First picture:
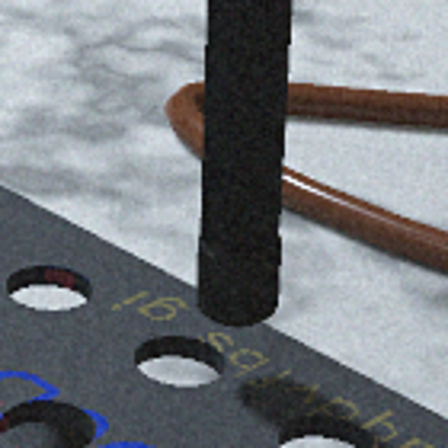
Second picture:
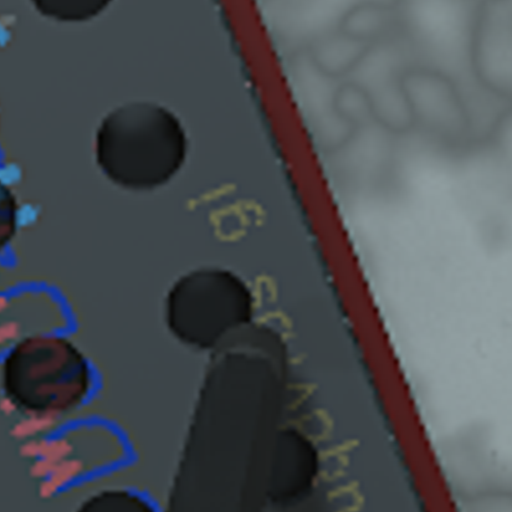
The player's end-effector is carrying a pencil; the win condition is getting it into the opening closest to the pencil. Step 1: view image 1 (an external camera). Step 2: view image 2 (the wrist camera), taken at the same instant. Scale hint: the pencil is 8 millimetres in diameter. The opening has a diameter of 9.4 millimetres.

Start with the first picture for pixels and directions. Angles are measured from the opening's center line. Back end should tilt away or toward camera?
away
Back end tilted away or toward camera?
toward
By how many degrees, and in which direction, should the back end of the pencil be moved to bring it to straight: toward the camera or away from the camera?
5.8°, away from the camera
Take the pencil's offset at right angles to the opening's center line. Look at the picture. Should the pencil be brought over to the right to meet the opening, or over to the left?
left
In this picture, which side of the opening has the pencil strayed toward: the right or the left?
It has strayed toward the right.
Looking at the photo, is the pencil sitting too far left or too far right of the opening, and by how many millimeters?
Too far right, 5.0 mm
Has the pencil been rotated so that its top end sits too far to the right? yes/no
no
